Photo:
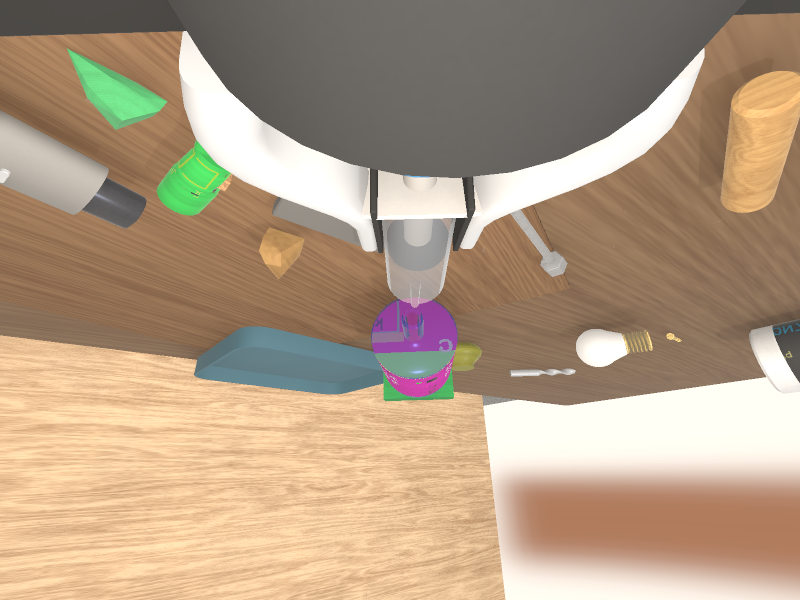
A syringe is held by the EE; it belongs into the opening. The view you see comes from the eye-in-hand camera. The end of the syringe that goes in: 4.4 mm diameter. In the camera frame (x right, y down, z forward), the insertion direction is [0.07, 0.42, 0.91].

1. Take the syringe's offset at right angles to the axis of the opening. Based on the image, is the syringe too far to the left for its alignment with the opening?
No
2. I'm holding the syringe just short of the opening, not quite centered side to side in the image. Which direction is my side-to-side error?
Rightward.
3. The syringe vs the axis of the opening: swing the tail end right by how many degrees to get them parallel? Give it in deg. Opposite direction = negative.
-3
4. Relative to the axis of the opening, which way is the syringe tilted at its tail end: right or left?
Right
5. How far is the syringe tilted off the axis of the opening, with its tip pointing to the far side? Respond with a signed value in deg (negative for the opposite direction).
-3
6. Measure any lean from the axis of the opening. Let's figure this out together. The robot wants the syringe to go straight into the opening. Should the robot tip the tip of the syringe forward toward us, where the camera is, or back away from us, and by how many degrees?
Back away from us, 3 degrees.
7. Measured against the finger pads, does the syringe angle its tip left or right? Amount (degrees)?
0°
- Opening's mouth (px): (412, 318)
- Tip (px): (414, 304)
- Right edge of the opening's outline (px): (419, 318)
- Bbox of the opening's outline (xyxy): [405, 312, 419, 325]
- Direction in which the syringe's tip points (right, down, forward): [0.02, 0.47, 0.88]
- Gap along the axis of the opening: 19.7 mm
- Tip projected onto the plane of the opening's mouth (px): (416, 319)
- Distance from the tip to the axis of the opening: 2.1 mm
